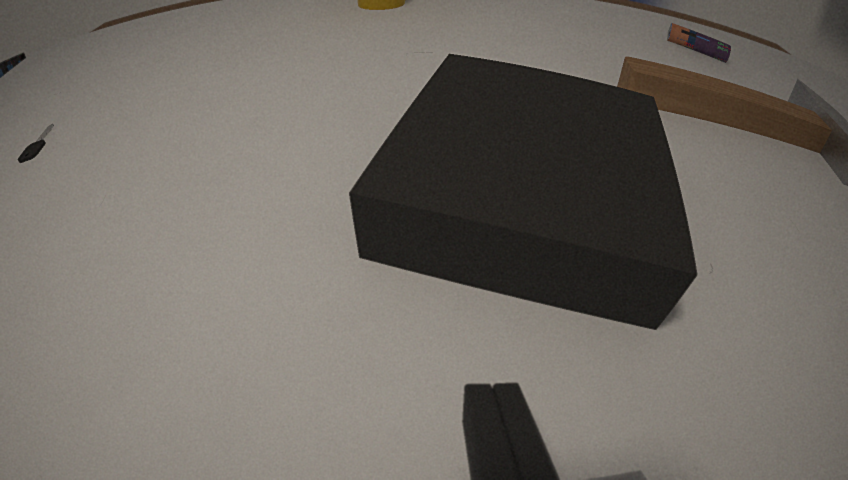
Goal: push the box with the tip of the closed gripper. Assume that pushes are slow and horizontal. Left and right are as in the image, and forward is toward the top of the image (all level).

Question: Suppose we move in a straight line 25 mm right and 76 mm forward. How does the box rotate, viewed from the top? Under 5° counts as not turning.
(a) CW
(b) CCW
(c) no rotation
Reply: c

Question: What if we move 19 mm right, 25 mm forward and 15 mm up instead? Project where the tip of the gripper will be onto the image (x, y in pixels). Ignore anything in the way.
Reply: (565, 277)

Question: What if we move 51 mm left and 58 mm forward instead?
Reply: (312, 224)
